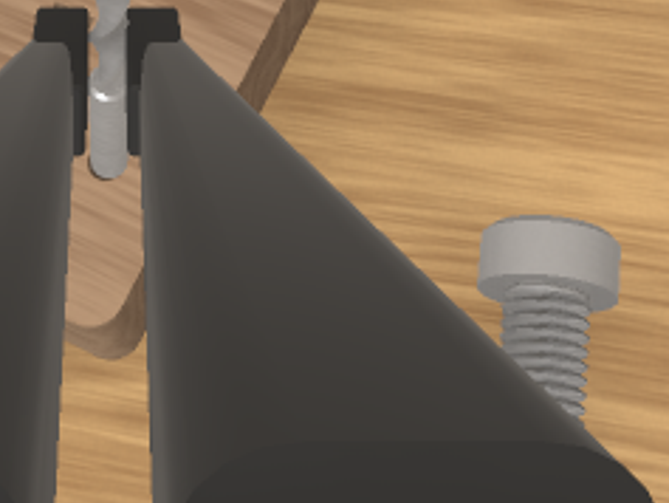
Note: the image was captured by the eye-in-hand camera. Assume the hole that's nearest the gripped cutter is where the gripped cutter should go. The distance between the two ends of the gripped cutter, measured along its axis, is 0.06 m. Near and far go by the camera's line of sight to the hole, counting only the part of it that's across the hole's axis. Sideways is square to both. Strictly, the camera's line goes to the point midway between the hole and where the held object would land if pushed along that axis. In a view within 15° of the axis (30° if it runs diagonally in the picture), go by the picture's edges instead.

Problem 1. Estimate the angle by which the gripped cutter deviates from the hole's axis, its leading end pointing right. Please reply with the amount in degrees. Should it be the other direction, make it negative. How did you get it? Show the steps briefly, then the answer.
Leading end at (109, 162)
30 mm back along its center line: (108, 69)
If it were straight, that would be at (70, 73)
The difference has a component of 36.6 px right
At about 8.6 px/mm, that's 36.6 / 8.6 = 4.3 mm
Its tail end leans asin(4.3 / 30) = 8° that way, so its leading end points left
Answer: -8
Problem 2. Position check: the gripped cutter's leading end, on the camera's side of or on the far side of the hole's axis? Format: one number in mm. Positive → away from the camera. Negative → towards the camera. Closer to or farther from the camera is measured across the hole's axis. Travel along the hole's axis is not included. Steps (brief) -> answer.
Leading end at (109, 162), hole at (106, 161)
Gap along the axis ≈ 10.0 mm
Pushed straight in, it lands at (120, 186)
Its miss has a component of 28.3 px towards the camera
Scale that way ≈ 6.68 px/mm
Offset = 28.3 / 6.68 = 4.2 mm
Answer: -4.2
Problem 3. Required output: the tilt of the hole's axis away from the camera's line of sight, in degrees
22
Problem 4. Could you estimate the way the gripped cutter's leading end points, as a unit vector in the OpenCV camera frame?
[0.00, 0.43, 0.90]
